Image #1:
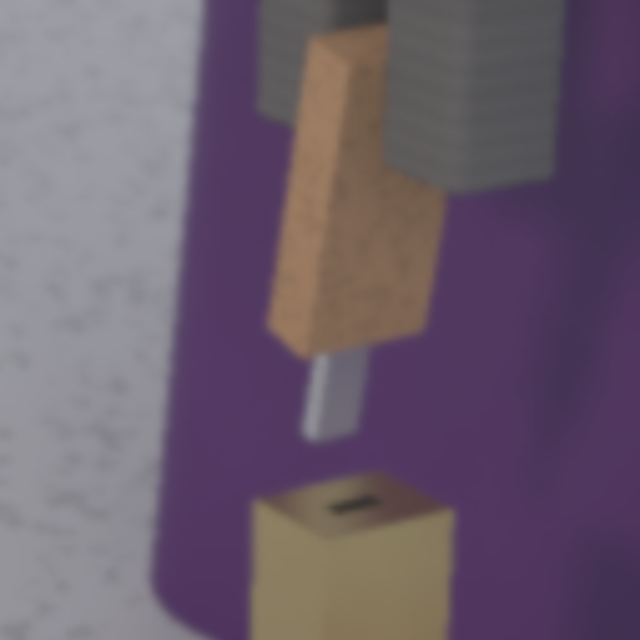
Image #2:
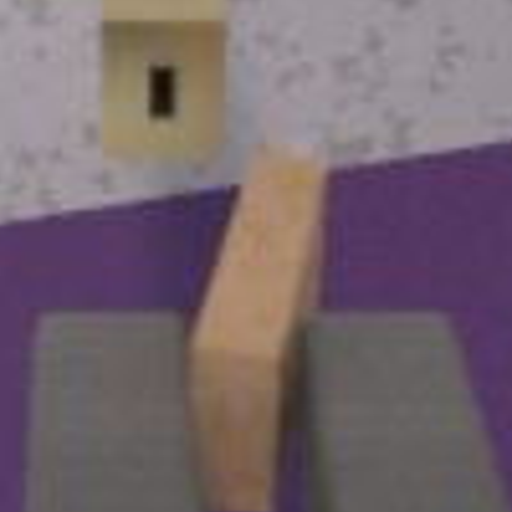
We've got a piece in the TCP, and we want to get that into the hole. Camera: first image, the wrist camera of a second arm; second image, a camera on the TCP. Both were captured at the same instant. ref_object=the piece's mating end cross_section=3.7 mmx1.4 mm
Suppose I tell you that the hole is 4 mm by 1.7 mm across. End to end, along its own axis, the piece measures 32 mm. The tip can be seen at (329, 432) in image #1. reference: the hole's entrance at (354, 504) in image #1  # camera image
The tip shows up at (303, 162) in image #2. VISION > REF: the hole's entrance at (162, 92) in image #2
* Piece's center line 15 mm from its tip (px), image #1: (358, 257)
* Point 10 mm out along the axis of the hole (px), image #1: (359, 371)
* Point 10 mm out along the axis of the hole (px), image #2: (167, 164)
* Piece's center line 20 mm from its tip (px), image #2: (264, 312)
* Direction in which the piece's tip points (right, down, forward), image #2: [0.22, -0.42, 0.88]
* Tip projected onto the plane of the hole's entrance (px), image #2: (302, 153)
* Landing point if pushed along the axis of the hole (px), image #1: (329, 447)
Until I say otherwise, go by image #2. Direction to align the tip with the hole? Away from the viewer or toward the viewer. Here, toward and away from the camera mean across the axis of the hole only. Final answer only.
Toward
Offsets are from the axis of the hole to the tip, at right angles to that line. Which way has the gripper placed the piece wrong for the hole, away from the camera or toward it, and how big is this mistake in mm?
Away from the camera, 6.4 mm.
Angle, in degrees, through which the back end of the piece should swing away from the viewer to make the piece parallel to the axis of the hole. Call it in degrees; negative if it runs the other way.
4
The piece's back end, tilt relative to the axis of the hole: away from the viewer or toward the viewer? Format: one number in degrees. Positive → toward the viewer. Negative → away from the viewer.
4
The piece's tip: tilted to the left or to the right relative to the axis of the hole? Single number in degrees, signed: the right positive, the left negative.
12
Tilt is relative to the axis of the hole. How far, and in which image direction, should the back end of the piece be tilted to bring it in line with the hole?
12° to the right
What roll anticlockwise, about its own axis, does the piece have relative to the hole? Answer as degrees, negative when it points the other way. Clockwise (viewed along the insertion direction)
0
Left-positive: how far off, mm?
-9.0 mm
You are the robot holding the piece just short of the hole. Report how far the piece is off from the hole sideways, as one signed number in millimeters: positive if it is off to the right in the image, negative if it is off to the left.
+9.0 mm
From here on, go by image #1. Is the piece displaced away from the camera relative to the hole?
Yes
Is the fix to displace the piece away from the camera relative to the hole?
No
